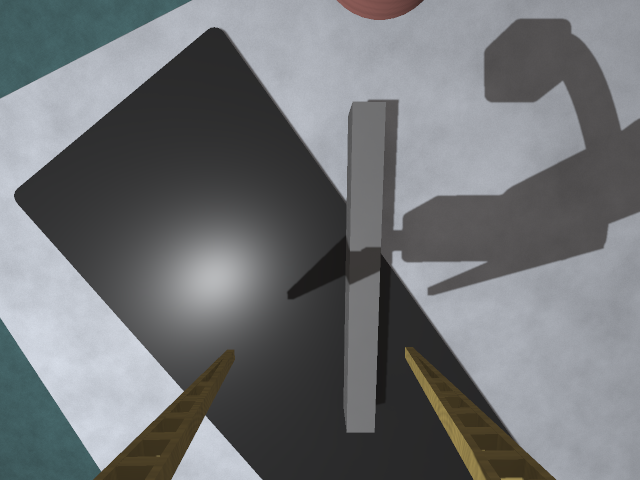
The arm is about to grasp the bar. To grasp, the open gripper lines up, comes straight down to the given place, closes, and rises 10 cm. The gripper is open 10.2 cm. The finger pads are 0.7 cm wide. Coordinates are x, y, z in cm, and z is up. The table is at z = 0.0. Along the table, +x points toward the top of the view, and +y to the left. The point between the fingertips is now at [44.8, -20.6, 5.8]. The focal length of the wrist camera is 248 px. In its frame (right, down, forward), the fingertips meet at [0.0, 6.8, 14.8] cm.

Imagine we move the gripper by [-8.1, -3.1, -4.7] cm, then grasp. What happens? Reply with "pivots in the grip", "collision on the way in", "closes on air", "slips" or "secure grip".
secure grip

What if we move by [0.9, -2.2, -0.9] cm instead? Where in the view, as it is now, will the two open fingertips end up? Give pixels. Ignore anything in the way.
[274, 332] and [436, 330]

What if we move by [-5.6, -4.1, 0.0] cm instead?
[303, 437] and [465, 435]

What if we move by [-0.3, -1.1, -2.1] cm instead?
[261, 340] and [410, 337]

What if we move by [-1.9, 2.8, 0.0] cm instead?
[190, 383] and [358, 381]
